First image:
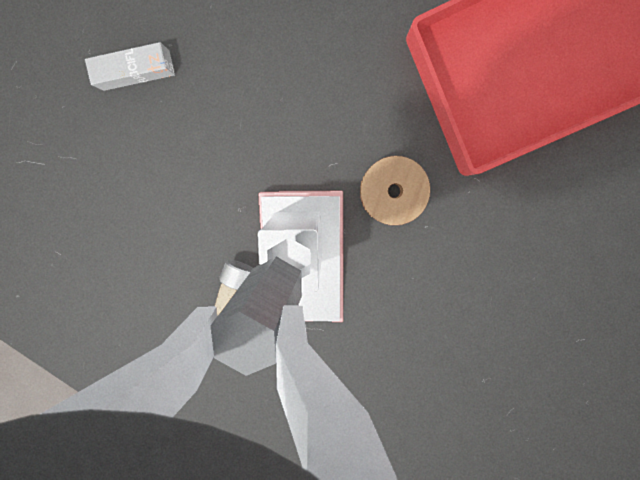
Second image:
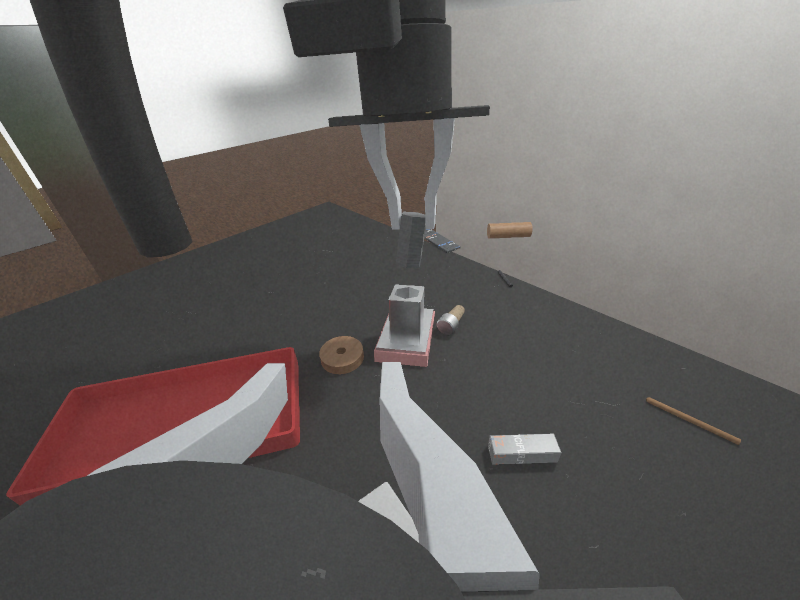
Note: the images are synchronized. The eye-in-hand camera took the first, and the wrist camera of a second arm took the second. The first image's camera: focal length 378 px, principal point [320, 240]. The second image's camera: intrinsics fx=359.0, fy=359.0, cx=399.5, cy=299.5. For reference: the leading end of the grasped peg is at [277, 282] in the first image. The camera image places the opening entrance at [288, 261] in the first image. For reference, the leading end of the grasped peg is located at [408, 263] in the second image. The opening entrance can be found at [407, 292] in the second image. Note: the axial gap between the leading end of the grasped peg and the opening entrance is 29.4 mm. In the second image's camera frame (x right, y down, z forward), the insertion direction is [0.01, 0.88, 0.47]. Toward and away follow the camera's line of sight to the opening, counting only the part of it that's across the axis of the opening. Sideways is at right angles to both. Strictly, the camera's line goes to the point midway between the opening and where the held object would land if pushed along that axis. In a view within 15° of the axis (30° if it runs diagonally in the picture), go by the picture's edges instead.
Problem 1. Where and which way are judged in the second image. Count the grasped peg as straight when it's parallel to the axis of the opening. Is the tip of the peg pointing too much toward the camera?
Yes
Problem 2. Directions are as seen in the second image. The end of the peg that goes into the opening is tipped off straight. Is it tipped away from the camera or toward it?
toward
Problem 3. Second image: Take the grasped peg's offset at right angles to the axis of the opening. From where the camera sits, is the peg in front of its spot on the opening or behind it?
in front
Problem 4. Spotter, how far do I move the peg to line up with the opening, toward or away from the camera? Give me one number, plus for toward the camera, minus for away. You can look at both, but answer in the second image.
-1 mm
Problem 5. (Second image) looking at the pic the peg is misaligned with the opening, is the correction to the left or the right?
to the left
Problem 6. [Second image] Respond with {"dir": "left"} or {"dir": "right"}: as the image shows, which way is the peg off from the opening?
{"dir": "right"}
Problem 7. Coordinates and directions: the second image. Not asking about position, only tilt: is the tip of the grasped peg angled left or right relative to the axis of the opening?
left
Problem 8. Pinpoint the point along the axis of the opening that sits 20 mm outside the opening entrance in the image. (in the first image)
[283, 275]
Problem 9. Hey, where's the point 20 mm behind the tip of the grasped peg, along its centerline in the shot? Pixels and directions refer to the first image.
[264, 306]
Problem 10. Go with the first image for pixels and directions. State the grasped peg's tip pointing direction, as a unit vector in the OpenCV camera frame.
[0.15, -0.35, 0.93]
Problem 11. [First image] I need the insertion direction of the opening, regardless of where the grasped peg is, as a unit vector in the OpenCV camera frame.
[0.04, -0.26, 0.96]
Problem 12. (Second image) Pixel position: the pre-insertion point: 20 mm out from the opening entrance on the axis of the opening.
[407, 273]
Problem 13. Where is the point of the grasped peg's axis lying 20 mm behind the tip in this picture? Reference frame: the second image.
[411, 242]
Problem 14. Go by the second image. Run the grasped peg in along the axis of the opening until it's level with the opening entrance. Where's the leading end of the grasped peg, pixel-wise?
[408, 293]
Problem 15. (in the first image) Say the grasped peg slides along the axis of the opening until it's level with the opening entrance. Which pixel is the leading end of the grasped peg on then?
[286, 260]
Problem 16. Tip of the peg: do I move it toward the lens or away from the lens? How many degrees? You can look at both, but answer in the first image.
Away from the lens, 7°
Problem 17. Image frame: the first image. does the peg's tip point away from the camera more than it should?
no
